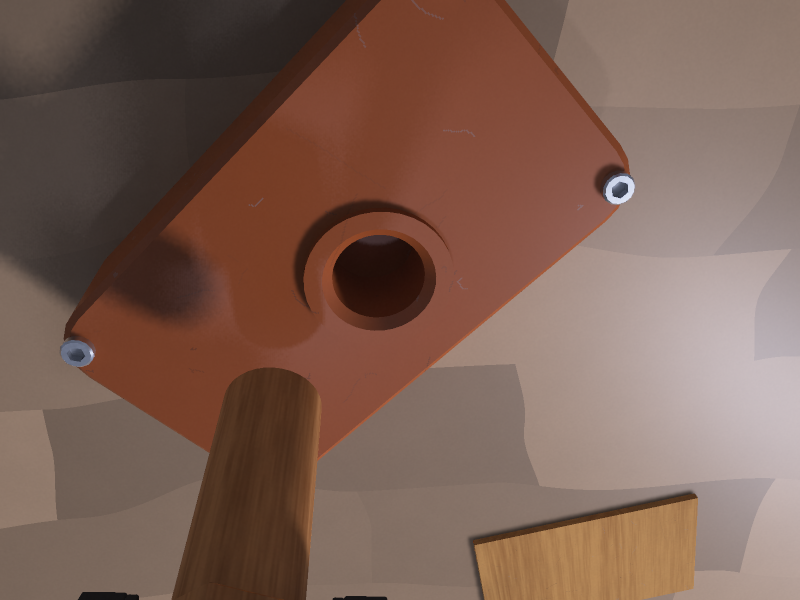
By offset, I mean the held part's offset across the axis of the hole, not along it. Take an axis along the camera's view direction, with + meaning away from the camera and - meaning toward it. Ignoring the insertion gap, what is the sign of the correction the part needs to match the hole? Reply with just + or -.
-
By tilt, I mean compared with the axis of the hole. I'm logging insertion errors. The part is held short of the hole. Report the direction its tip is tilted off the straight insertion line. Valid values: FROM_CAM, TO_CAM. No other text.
TO_CAM
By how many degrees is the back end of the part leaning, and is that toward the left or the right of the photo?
4°, toward the left.
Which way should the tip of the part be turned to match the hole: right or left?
Left
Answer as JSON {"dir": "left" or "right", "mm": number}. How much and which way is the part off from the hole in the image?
{"dir": "left", "mm": 20.8}
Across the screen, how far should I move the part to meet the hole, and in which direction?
20.8 mm to the right
